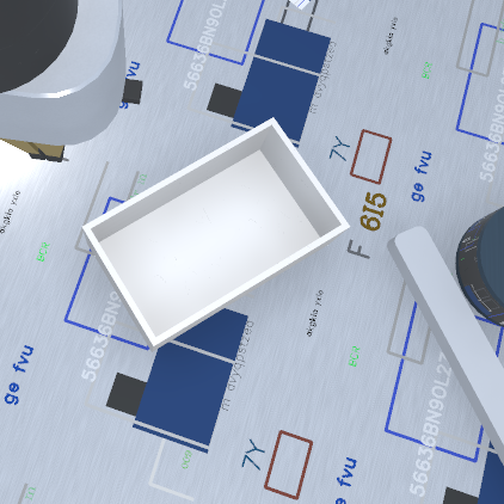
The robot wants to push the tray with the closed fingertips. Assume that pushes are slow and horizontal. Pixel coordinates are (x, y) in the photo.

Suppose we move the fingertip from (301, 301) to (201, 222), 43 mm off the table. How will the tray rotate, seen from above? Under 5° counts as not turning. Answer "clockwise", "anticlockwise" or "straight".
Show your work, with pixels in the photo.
In the photo, it goes mostly left.
The center of mass is at (211, 237). Projected to the push's height, it's at (215, 228).
The push's line passes through the center of mass.
Pushing left, through the center of mass, slides it with almost no turn.
Answer: straight
